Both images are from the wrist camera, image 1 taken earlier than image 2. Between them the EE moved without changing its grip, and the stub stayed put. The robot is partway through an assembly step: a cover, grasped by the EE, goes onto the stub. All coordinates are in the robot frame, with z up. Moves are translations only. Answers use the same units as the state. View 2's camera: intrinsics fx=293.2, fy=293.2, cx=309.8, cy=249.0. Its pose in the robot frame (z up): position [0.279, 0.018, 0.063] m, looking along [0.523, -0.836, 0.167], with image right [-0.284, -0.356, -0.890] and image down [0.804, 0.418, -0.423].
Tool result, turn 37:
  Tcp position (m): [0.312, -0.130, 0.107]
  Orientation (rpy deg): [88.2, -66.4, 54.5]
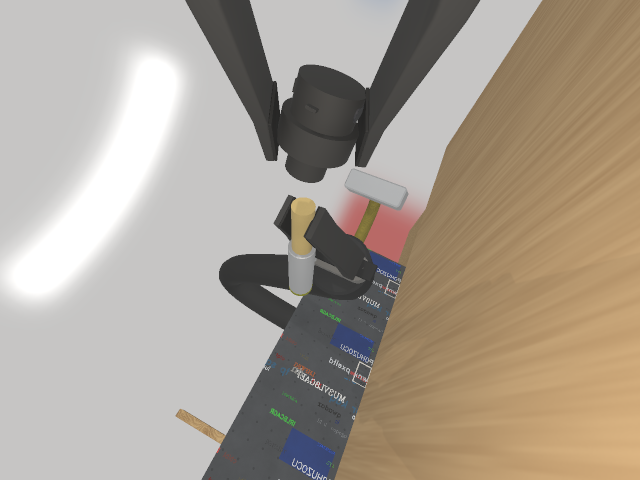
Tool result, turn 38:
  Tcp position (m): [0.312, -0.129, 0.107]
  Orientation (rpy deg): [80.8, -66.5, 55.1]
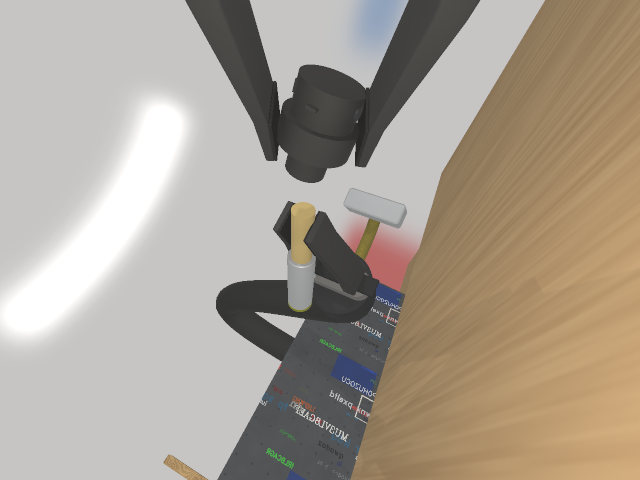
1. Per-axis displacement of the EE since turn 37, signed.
[0.000, 0.001, 0.000]

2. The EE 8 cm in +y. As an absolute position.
[0.312, -0.049, 0.107]

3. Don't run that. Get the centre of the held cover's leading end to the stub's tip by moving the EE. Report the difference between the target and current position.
[0.027, -0.010, -0.003]
